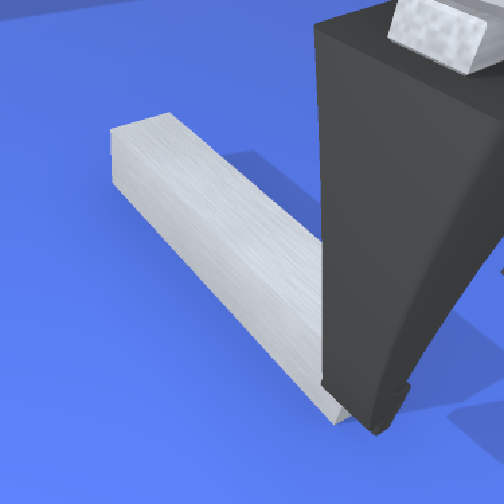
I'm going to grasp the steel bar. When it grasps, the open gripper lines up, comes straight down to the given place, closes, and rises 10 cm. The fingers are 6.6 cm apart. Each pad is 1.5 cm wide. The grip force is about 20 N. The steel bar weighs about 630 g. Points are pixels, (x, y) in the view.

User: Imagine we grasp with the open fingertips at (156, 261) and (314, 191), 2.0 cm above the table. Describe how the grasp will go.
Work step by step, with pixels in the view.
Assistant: Way in: clear.
The fingers overlap it by 0.4 cm from their tips.
Width at the pads: 2.6 cm
Once gripped, the pads press on it head-on.
Weight: about 630 g
Center of mass: (238, 242), 0.1 cm horizontally from the middle of where it's gripped
The pads can hold that.
Answer: It's held firmly, and lifts cleanly.
